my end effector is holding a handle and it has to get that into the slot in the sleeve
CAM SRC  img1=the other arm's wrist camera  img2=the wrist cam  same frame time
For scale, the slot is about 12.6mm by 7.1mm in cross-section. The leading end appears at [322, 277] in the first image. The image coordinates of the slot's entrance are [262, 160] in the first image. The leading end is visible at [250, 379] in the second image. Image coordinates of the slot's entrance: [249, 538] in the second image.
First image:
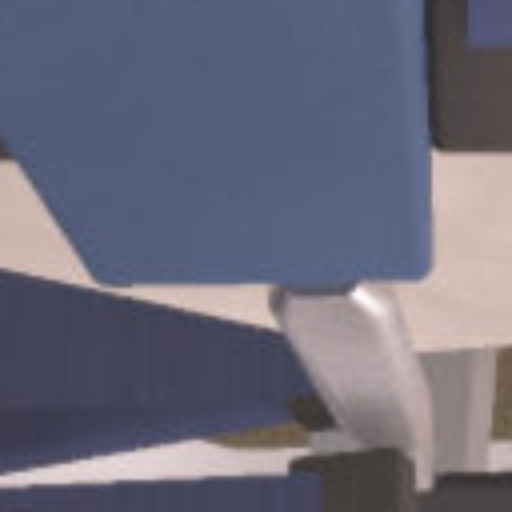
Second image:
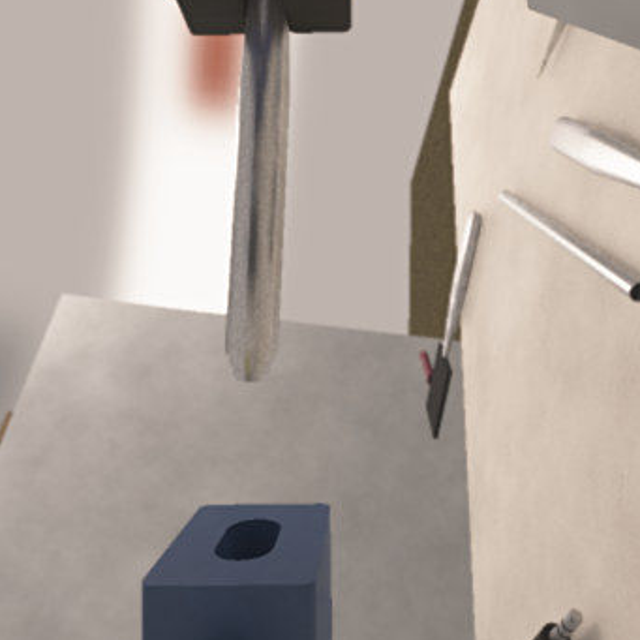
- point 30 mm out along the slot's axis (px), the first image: [311, 327]
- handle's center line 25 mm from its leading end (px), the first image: [365, 369]
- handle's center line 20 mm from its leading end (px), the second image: [258, 225]
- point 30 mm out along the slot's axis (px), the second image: [247, 295]
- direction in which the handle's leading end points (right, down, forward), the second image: [-0.03, 0.99, -0.11]
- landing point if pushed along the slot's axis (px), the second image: [252, 531]
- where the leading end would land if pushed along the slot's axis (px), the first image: [293, 160]

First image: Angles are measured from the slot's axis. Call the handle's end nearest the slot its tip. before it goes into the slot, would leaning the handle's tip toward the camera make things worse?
yes

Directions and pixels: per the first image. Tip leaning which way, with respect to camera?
Toward the camera.

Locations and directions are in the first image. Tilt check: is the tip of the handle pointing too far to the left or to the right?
left

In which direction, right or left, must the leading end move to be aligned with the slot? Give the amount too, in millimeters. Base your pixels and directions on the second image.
left, 0.4 mm
